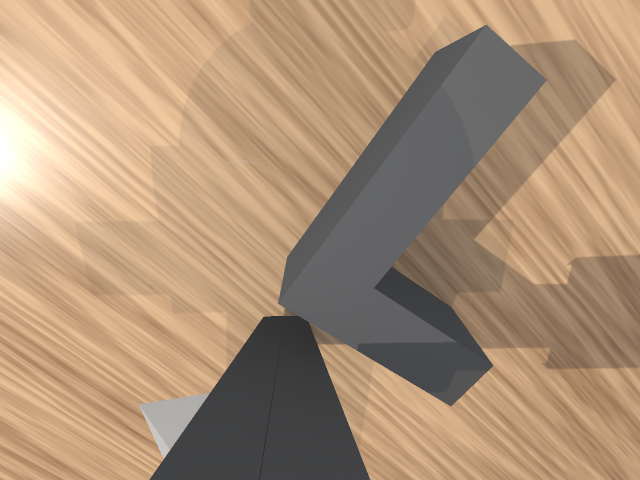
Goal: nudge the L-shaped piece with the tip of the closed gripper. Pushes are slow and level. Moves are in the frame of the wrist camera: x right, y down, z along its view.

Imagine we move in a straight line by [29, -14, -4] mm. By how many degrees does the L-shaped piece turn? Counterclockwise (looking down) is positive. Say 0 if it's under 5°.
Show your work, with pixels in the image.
The push goes from [286, 333] to [374, 295].
In the image, it goes mostly right.
The center of mass is at [391, 240]. Projected to the push's height, it's at [384, 228].
The push's line passes below the center of mass.
Pushing right, below the center of mass, turns it counterclockwise.
Answer: 22

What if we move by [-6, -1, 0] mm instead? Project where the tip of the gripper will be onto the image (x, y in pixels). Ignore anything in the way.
[267, 329]
